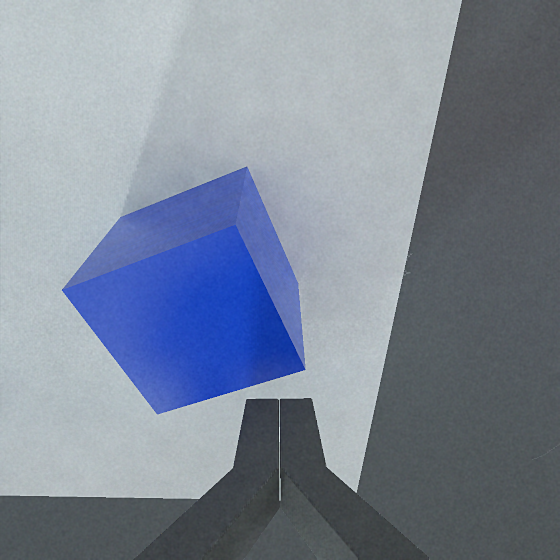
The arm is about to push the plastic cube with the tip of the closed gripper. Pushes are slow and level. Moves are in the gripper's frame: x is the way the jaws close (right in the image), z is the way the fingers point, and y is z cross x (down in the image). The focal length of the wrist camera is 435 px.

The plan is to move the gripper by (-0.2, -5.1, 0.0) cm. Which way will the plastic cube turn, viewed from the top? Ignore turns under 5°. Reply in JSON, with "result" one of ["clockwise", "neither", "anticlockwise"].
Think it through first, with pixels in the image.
The push goes from (279, 419) to (267, 277).
In the image, it goes mostly up.
The center of mass is at (203, 285).
The push's line passes right of the center of mass.
Pushing up, right of the center of mass, turns it counterclockwise.
Answer: {"result": "anticlockwise"}

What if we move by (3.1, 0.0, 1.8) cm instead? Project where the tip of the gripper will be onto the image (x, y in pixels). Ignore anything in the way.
(369, 377)
